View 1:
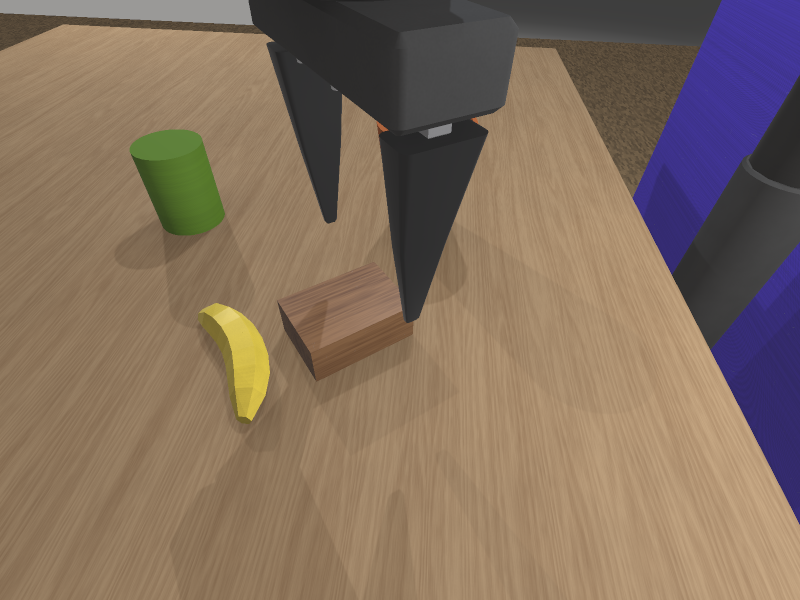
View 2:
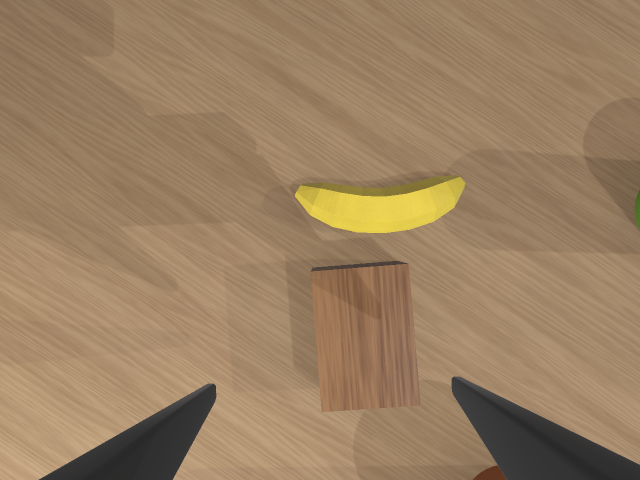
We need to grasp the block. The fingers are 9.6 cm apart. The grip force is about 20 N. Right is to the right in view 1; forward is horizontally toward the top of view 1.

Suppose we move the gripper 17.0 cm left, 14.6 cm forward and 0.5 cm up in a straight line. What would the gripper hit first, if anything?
Nothing
